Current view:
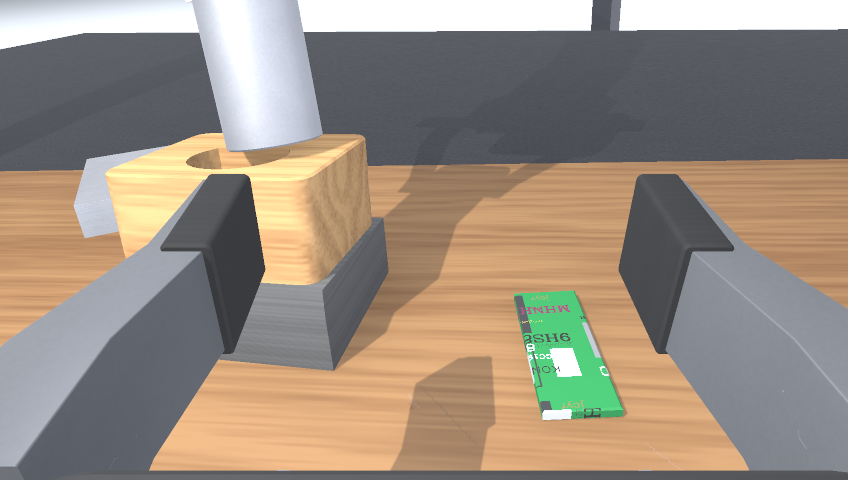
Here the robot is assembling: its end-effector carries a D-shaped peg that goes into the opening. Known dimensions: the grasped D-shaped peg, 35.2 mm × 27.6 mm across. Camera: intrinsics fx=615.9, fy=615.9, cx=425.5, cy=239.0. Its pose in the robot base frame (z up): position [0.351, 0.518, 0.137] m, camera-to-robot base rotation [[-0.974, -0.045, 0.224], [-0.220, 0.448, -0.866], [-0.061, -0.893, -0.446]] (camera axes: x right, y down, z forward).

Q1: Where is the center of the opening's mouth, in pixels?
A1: (239,155)
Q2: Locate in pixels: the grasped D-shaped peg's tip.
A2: (275,142)
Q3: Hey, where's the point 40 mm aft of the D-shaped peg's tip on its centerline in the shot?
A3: (251,29)
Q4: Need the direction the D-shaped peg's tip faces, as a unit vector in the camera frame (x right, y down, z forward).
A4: [0.14, 0.95, 0.29]
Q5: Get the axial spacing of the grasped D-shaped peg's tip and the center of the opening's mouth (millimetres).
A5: 4 mm
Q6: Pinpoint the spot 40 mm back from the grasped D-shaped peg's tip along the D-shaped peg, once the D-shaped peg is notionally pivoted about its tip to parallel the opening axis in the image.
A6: (260,28)
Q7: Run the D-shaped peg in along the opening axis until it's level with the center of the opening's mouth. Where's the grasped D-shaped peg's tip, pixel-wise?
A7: (276,151)
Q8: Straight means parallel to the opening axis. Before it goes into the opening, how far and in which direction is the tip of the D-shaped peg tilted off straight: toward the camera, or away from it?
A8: 6° toward the camera
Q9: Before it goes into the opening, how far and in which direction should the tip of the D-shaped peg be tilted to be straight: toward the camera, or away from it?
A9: 6° away from the camera
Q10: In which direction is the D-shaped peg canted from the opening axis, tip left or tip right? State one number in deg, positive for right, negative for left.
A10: 4
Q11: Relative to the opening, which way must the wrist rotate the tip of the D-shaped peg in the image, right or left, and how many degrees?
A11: Left, 4 degrees
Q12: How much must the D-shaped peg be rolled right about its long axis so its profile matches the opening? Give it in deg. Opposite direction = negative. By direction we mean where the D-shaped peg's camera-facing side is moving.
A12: 14
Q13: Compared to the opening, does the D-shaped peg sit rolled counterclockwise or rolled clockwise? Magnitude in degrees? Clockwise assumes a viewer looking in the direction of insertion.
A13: clockwise, 14°
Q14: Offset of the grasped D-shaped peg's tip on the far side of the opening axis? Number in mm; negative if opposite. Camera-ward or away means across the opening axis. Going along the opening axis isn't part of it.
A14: 0
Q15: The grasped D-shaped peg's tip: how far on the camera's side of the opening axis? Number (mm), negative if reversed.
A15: 0
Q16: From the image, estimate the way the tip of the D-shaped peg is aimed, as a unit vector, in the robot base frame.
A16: [-0.11, 0.14, -0.98]
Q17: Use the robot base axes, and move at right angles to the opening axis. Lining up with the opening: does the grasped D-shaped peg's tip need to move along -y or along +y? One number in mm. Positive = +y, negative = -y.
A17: 7
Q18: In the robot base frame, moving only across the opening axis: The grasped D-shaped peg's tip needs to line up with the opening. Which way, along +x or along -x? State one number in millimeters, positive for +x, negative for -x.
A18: 12
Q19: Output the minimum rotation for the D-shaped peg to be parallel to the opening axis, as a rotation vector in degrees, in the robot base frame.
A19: [-3, -7, -1]
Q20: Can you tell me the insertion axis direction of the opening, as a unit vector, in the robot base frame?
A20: [0.00, 0.08, -1.00]
